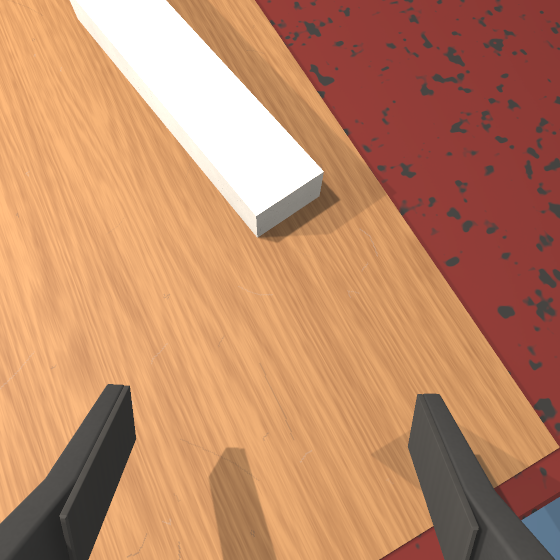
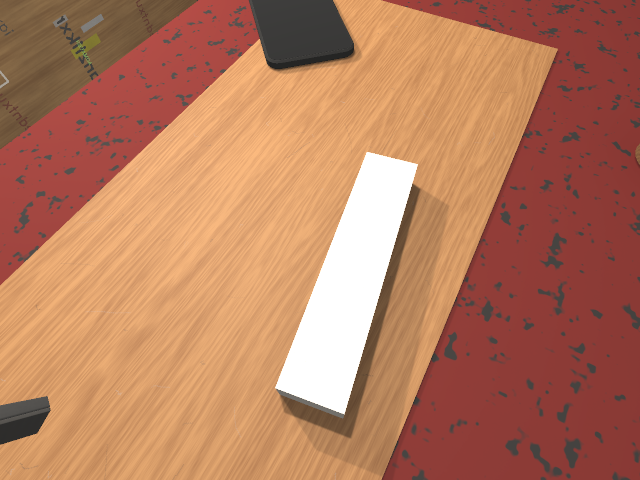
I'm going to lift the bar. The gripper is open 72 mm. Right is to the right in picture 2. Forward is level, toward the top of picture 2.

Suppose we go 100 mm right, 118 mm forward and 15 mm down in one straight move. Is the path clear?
Yes
